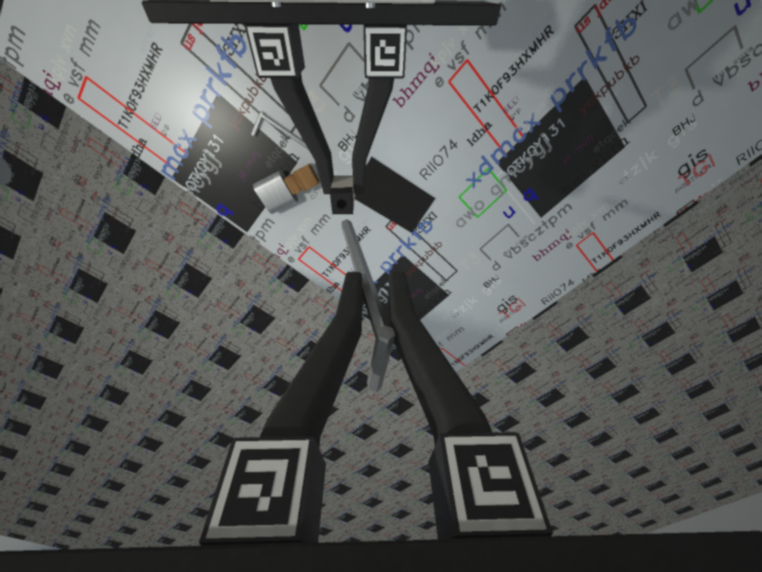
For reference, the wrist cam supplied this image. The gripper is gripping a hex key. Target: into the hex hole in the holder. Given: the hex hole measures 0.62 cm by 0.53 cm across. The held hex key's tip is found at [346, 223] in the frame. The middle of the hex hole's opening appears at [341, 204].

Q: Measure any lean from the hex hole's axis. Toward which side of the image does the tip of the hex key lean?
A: Left
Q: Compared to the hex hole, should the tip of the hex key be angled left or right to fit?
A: Right.
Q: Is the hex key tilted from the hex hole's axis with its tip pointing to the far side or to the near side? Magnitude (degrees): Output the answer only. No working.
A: Far side, 4°
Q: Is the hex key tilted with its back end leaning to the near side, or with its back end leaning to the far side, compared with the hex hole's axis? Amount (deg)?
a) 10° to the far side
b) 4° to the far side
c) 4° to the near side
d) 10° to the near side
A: c
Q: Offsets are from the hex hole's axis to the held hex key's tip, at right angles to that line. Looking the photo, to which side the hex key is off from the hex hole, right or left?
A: Right
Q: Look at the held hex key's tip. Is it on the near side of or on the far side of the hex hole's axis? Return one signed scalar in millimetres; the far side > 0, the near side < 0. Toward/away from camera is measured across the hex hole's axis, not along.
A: +1
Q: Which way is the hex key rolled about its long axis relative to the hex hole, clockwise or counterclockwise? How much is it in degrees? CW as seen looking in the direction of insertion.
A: Clockwise, 8°
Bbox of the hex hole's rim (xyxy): [336, 199, 346, 209]
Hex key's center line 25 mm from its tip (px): [355, 251]
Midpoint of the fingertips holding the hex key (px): [375, 284]
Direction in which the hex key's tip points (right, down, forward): [-0.25, -0.64, 0.73]
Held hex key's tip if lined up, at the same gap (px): [338, 220]
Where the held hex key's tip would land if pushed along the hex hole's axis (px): [348, 207]
